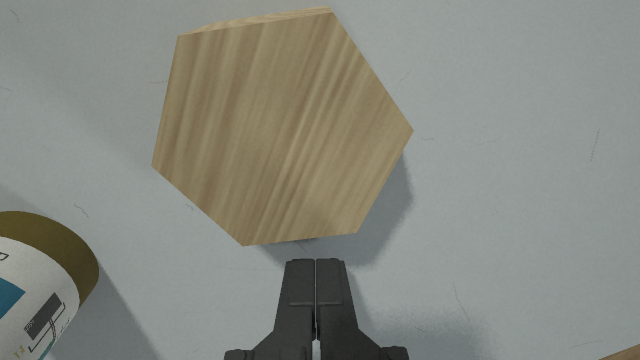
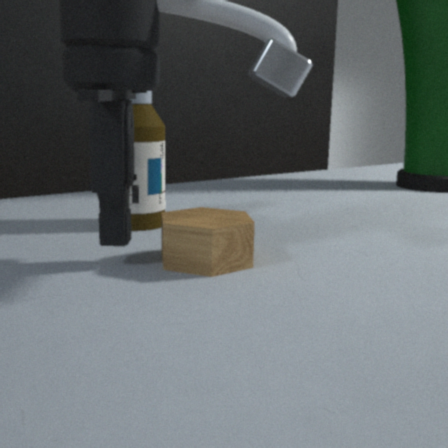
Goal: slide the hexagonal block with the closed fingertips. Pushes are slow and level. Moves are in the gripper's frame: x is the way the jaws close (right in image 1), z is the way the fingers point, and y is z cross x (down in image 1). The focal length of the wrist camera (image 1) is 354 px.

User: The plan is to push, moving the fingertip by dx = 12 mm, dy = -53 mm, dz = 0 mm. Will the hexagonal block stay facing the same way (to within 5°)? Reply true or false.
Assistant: false

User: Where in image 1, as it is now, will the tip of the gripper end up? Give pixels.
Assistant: (351, 148)

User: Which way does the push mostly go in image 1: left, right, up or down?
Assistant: up
